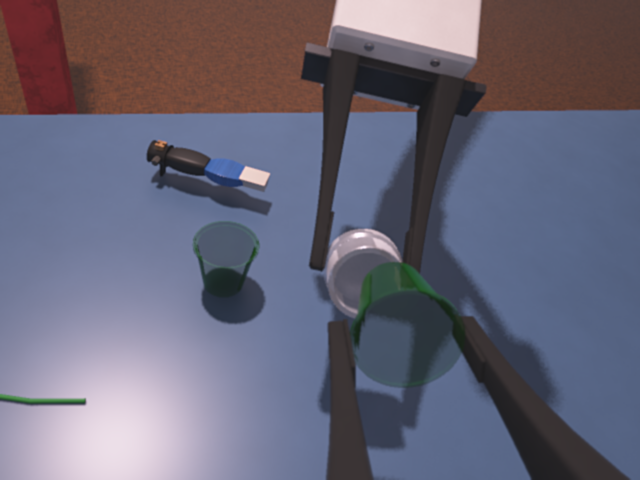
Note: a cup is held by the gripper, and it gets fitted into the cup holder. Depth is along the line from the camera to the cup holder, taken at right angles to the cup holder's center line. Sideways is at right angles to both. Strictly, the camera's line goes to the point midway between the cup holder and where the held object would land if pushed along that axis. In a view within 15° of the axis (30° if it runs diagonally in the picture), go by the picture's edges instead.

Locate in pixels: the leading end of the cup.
(392, 290)

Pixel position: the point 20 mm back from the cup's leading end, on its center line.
(400, 316)

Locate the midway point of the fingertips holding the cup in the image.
(400, 326)

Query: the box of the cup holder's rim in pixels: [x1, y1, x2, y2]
[334, 252, 400, 314]

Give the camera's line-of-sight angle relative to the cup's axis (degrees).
30 degrees

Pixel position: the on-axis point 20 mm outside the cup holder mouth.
(373, 303)

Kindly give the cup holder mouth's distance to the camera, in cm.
21.1 cm

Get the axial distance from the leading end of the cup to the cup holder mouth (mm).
17.0 mm

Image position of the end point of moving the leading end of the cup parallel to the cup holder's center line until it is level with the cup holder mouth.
(385, 274)

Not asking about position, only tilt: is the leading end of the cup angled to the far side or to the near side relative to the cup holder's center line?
Near side

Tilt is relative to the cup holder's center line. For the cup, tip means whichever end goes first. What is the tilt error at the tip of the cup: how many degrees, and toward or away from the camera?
5° toward the camera

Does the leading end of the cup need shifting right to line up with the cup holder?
No

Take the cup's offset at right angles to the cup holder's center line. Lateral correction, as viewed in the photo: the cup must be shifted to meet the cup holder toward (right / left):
Left

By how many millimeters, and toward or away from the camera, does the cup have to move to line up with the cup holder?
1.4 mm away from the camera.

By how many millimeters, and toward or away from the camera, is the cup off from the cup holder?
1.4 mm toward the camera.

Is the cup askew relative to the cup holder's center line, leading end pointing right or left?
Right

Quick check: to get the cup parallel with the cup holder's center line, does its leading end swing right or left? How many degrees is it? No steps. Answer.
Left, 3 degrees
